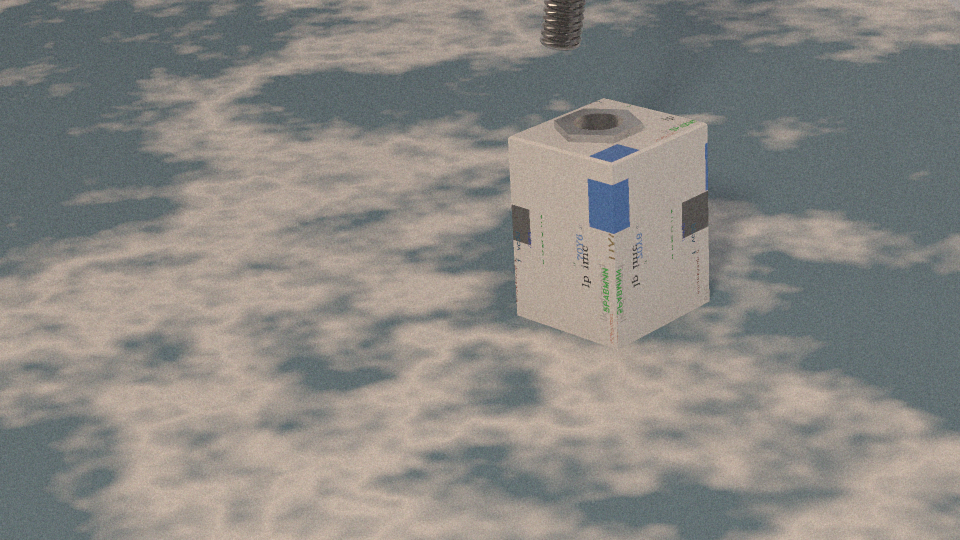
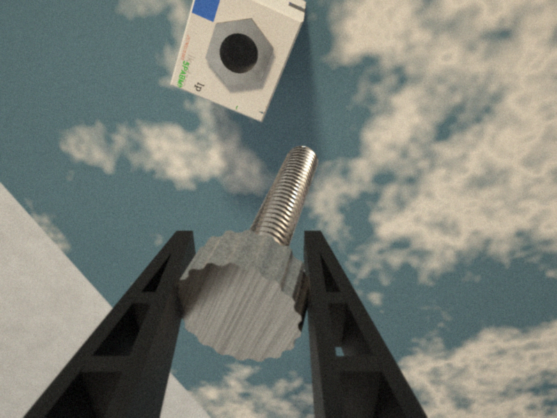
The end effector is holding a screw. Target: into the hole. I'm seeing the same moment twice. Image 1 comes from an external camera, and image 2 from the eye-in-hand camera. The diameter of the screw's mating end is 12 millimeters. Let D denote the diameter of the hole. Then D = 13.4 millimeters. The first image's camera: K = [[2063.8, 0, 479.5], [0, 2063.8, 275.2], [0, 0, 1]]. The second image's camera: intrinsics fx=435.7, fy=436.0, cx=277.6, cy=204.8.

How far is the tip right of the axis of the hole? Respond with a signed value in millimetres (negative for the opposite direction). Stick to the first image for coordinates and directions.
-10

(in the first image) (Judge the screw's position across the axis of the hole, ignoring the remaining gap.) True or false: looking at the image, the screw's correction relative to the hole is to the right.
True

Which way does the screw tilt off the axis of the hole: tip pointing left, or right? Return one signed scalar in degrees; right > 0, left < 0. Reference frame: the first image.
-9

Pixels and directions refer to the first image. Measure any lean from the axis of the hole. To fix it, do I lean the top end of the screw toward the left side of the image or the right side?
Left side

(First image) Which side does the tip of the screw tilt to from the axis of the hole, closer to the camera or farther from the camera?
Farther

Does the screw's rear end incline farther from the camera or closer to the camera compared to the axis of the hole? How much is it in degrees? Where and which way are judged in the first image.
Closer, 3°

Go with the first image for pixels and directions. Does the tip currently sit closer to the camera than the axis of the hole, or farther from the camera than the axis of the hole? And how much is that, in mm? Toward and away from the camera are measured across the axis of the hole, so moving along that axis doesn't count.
Farther, 41 mm

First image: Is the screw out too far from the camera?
Yes
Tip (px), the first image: (560, 43)
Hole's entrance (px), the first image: (598, 121)
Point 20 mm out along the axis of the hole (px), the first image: (595, 49)
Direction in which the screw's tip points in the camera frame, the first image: [-0.09, 0.89, 0.45]
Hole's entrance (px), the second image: (238, 53)
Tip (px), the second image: (302, 160)
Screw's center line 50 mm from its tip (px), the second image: (269, 238)
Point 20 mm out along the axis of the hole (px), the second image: (229, 68)
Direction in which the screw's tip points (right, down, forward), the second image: [0.23, -0.51, 0.83]
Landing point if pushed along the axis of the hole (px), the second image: (303, 149)
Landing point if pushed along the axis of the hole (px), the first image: (561, 75)

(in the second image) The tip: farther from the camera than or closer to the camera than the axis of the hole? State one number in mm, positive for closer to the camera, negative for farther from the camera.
-28
